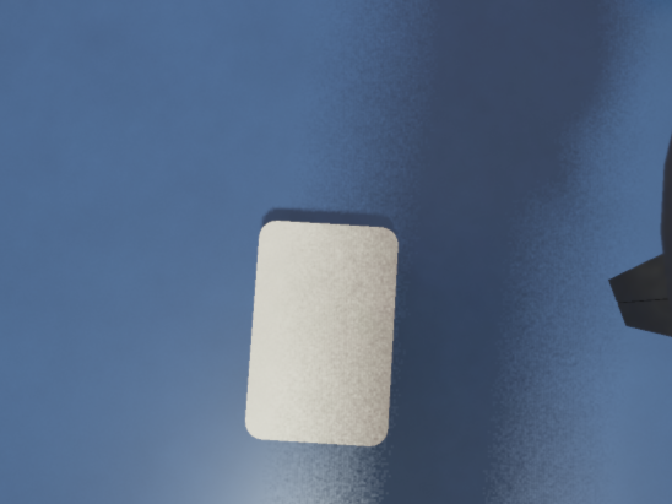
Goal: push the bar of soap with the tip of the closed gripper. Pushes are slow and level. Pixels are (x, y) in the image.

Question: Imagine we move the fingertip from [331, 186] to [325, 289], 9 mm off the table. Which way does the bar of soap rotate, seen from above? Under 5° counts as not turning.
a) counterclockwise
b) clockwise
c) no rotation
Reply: c
